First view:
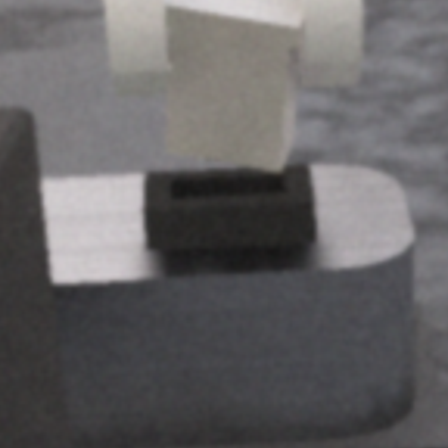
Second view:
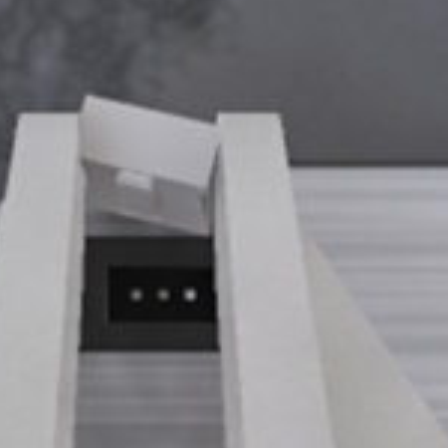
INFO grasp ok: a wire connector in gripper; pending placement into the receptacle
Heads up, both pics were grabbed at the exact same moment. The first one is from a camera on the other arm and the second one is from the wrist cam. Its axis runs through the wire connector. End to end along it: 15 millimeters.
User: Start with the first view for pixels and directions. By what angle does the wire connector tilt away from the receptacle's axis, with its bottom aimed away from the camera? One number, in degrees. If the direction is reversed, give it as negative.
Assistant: 14
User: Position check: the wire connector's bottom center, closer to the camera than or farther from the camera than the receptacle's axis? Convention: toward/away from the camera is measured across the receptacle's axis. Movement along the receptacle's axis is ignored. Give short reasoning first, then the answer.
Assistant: Bottom at (229, 150), receptacle at (228, 186)
Gap along the axis ≈ 6.4 mm
Pushed straight in, it lands at (233, 217)
Its miss has a component of 31.6 px closer to the camera
Scale that way ≈ 3.73 px/mm
Offset = 31.6 / 3.73 = 8.5 mm
=> closer
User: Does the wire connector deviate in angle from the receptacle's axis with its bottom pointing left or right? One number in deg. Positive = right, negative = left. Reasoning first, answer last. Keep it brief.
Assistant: Bottom at (229, 150)
10 mm back along its center line: (234, 49)
If it were straight, that would be at (223, 38)
The difference has a component of 10.5 px right
At about 11.54 px/mm, that's 10.5 / 11.54 = 0.9 mm
Its top leans asin(0.9 / 10) = 5° that way, so its bottom points left
=> -5
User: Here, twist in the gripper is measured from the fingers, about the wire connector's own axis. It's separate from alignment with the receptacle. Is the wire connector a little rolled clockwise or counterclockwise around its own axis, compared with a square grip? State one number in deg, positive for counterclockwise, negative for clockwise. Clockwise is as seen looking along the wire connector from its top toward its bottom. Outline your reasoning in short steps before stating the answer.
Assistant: Across its bottom, its midline runs from (173, 139) to (286, 160)
Square in the fingers, that would run from (171, 148) to (288, 151)
So it's rolled about 16° clockwise
=> -16
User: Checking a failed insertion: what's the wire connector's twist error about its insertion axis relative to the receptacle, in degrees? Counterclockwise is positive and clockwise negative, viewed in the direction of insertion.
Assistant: -15°
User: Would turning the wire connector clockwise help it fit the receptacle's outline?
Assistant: No.
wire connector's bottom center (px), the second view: (160, 197)
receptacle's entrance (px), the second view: (163, 293)
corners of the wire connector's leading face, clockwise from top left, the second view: (113, 159), (222, 185), (208, 236), (97, 209)
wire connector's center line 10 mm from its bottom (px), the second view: (150, 159)
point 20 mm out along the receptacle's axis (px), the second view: (165, 286)
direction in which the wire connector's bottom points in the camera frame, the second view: [0.09, 0.45, 0.89]
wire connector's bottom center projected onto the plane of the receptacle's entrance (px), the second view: (159, 203)
